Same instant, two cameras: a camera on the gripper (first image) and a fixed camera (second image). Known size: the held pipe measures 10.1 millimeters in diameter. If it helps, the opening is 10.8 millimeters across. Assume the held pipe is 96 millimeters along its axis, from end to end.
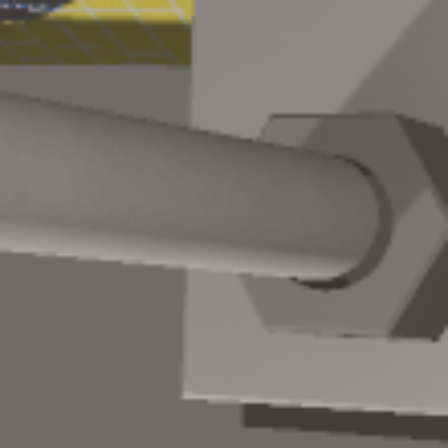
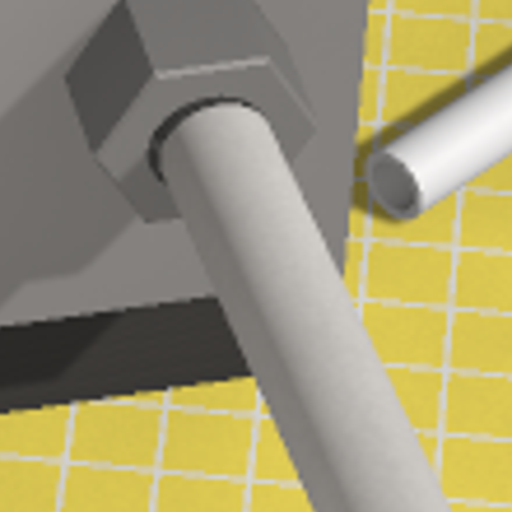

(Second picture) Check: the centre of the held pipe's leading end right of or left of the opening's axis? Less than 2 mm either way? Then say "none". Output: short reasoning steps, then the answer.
Tip at [215, 149], opening at [207, 144]
Gap along the axis ≈ 0.4 mm
Pushed straight in, it lands at [214, 147]
Its miss has a component of 5.0 px right
Scale that way ≈ 11.61 px/mm
Offset = 5.0 / 11.61 = 0.4 mm
Final answer: none

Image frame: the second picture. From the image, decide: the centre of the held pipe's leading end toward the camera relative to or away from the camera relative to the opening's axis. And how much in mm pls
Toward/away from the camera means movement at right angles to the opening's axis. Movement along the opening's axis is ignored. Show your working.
The second picture: tip at [215, 149], opening at [207, 144]
The first picture: tip at [317, 216], opening at [326, 222]
Let g be the gap along the axis, d the offset away from the second picture's camera, and s the offset to the right in the second picture
s ≈ 0.4 mm
In the second picture it looks 0.7 mm out along the axis: 0.7 g + 0.71 d = 0.7
In the first picture it looks -0.3 mm across the axis (down is positive): -0.88 d + 0.48 s = -0.3
Solving: g = 0.4 mm, d = 0.6 mm
Final answer: Away, 0.6 mm

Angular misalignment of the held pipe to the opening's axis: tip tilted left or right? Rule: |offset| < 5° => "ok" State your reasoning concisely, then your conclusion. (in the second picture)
Tip at [215, 149]
30 mm back along its center line: [322, 380]
If it were straight, that would be at [308, 387]
The difference has a component of 14.9 px right
At about 12.18 px/mm, that's 14.9 / 12.18 = 1.2 mm
Its back end leans asin(1.2 / 30) = 2° that way, so its tip points left
Final answer: ok

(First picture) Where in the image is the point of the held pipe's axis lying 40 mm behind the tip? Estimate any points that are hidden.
[55, 179]

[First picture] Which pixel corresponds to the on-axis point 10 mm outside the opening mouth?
[274, 212]

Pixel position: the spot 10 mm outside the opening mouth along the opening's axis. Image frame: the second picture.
[237, 220]

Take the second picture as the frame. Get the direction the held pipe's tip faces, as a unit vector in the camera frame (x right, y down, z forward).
[-0.23, -0.65, 0.72]

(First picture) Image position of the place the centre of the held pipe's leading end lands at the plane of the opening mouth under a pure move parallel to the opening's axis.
[319, 216]
